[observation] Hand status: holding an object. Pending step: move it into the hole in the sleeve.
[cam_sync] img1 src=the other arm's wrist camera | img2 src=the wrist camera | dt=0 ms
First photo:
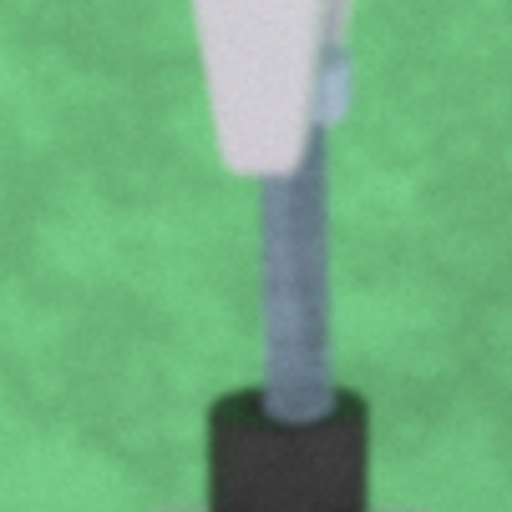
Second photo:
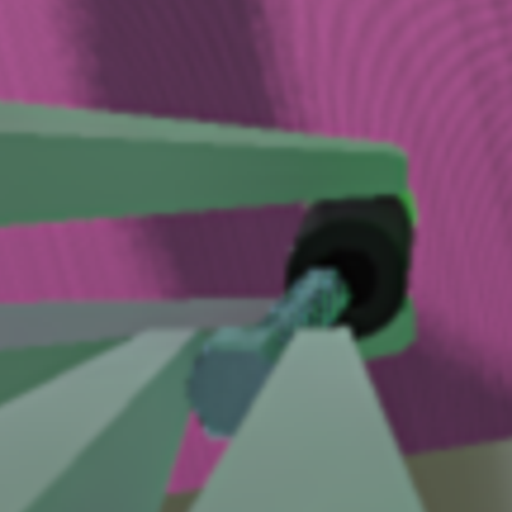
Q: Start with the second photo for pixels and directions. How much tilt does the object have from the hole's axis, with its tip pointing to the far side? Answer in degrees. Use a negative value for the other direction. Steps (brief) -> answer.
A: Tip at (323, 293)
30 mm back along its center line: (239, 385)
If it were straight, that would be at (297, 383)
The difference has a component of 18.0 px to the far side
At about 10.35 px/mm, that's 18.0 / 10.35 = 1.7 mm
Its back end leans asin(1.7 / 30) = 3° that way, so its tip points to the near side
So: -3

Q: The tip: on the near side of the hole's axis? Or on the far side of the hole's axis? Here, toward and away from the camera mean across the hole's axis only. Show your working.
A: The second photo: tip at (323, 293), hole at (346, 280)
The first photo: tip at (299, 404), hole at (288, 402)
Let g be the gap along the axis, d the offset away from the second photo's camera, and s the offset to the right in the second photo
s ≈ -2.2 mm
In the second photo it looks 2.0 mm out along the axis: 0.28 g + 0.96 d + 0.02 s = 2.0
In the first photo it looks -0.2 mm out along the axis: 0.96 g - 0.12 d + 0.26 s = -0.2
Solving: g = 0.6 mm, d = 1.9 mm
So: Far side

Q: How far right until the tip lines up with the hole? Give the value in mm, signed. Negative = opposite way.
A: 2.2

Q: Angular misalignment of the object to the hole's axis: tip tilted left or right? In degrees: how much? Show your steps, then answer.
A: Tip at (323, 293)
30 mm back along its center line: (239, 385)
If it were straight, that would be at (297, 383)
The difference has a component of 56.0 px left
At about 10.45 px/mm, that's 56.0 / 10.45 = 5.4 mm
Its back end leans asin(5.4 / 30) = 10° that way, so its tip points right
So: Right, 10°
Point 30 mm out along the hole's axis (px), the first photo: (288, 68)
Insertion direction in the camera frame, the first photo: [0.00, 1.00, 0.05]
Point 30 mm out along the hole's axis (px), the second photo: (325, 367)
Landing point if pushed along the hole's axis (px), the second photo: (323, 291)
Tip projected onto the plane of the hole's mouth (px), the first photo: (299, 412)

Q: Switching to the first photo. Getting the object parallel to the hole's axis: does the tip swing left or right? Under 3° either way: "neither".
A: neither

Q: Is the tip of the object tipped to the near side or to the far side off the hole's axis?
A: Far side
